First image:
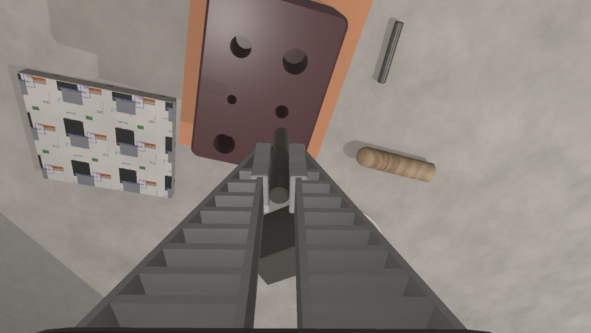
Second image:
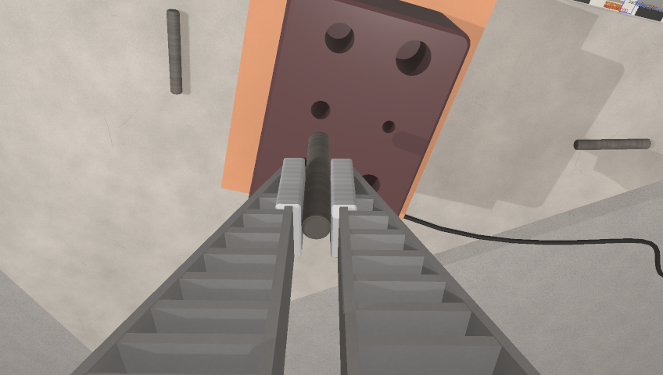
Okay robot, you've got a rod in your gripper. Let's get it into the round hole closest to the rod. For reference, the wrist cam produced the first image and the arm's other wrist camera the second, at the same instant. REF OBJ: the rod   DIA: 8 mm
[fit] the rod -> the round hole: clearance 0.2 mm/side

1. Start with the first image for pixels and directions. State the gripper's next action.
It's lined up and straight, so slide it straight in.
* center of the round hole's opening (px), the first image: (281, 111)
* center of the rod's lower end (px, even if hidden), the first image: (281, 133)
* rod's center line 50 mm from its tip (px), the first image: (279, 188)
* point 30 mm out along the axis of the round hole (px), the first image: (281, 133)
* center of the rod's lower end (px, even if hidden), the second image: (319, 140)
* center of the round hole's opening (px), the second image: (320, 110)
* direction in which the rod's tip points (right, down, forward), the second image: [-0.01, -0.53, 0.85]
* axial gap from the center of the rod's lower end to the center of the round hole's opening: 30.3 mm
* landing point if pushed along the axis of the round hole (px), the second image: (320, 110)
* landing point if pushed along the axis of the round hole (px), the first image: (282, 111)
